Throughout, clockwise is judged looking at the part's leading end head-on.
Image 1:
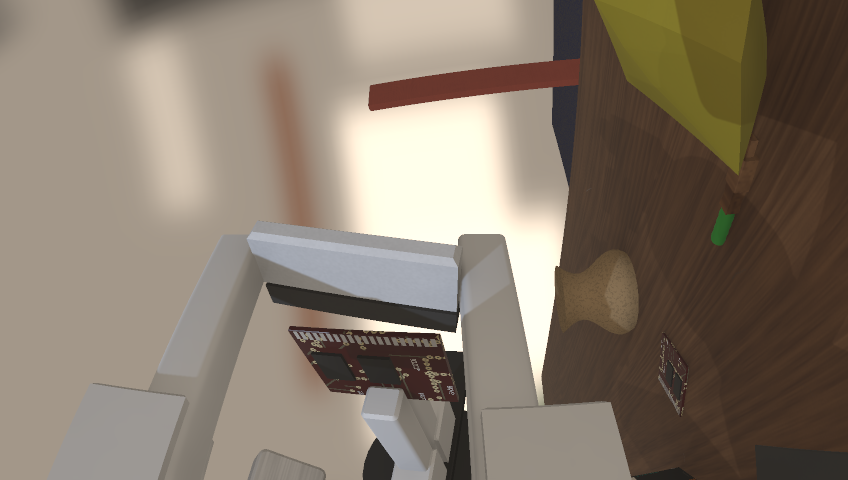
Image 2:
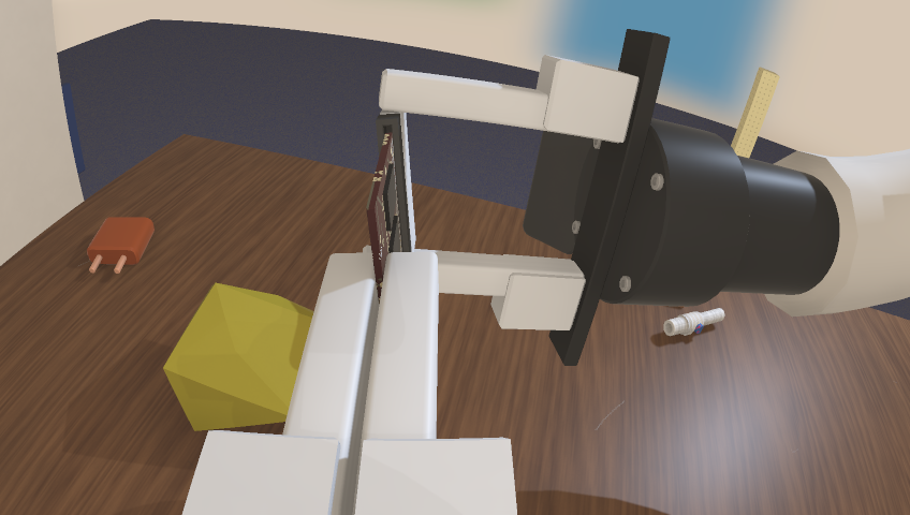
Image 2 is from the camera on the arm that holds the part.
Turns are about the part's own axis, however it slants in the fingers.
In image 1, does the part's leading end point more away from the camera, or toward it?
toward
